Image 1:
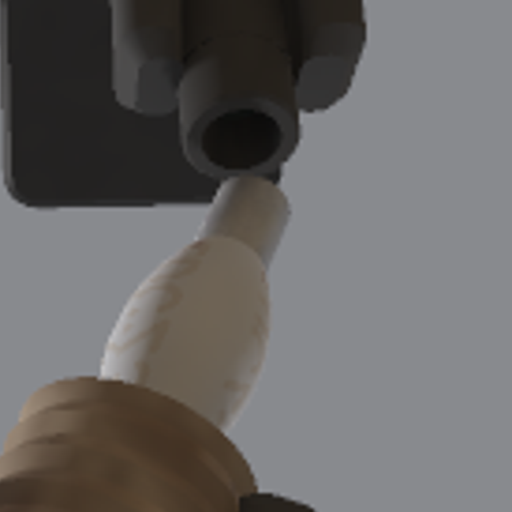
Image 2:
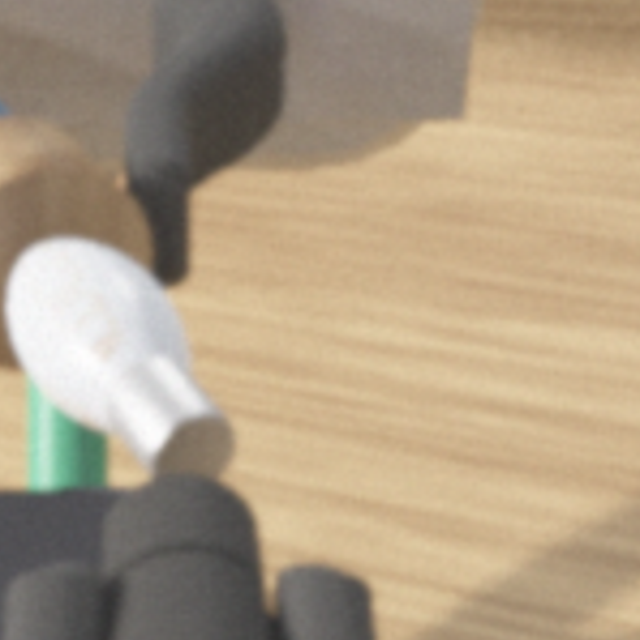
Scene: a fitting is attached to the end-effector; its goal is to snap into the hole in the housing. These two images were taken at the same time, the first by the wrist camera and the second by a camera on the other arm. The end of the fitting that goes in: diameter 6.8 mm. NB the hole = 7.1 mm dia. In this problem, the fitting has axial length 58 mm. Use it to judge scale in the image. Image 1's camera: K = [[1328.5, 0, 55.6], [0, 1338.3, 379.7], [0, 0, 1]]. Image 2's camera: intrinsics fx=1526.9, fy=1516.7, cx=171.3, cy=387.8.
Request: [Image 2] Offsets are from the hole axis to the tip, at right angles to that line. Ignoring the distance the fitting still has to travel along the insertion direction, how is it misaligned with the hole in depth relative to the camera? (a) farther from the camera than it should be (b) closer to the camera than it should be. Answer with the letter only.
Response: b

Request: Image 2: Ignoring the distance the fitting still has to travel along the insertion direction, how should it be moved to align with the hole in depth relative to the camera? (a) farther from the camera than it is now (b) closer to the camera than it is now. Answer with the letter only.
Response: a

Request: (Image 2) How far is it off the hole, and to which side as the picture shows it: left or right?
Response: 1.2 mm to the right

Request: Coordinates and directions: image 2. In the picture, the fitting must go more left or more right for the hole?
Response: More left

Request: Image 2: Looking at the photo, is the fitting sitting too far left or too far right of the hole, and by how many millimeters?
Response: Too far right, 1.2 mm

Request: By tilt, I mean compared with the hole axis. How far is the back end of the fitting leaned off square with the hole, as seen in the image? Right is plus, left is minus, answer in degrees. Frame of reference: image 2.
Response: -22°

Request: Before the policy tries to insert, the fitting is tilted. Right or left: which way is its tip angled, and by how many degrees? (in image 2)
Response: Right, 22 degrees

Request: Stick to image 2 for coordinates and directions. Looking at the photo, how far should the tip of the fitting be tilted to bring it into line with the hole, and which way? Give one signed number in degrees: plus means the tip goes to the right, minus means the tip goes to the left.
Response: -22°
